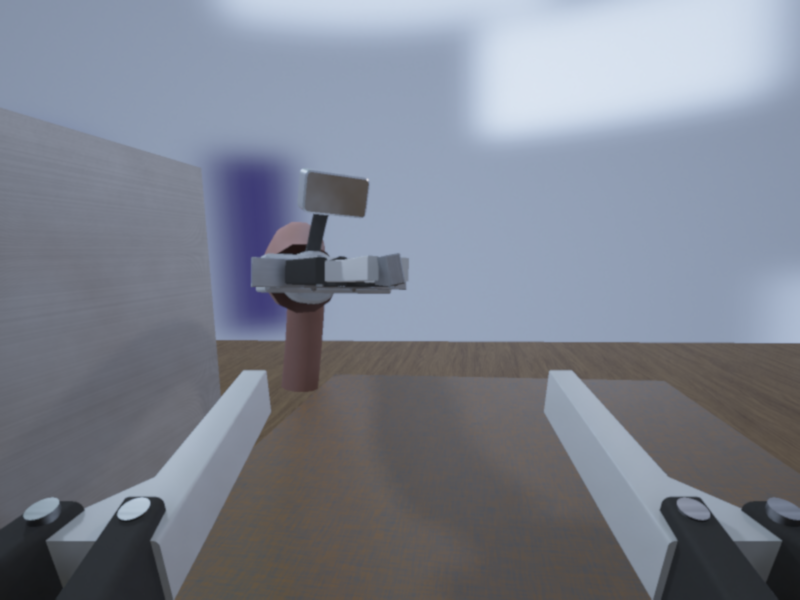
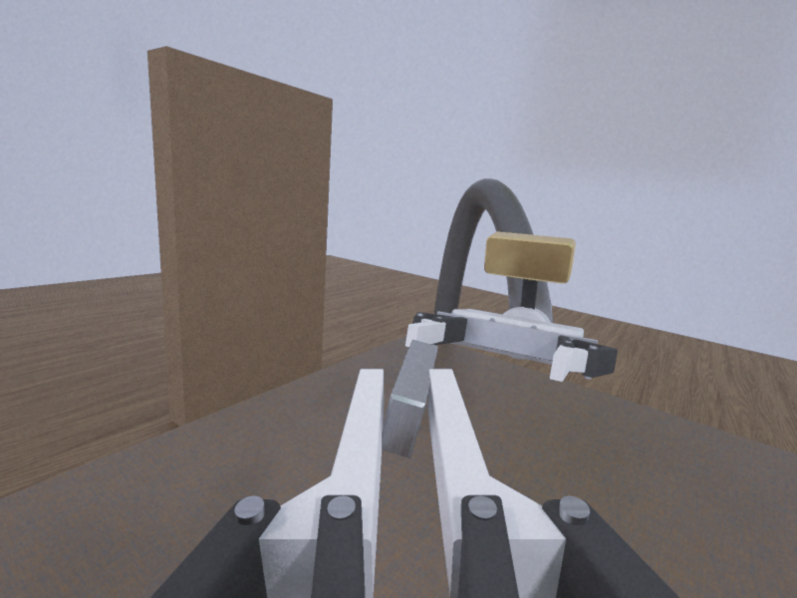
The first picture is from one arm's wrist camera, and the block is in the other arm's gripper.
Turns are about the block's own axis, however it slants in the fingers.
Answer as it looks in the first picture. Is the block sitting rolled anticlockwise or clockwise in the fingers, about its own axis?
Anticlockwise

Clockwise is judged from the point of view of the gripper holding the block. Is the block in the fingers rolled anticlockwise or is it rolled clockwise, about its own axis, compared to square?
Clockwise

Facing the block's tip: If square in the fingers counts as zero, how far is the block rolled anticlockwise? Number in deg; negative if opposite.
13

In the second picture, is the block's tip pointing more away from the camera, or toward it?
Away

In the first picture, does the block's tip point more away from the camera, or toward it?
Toward
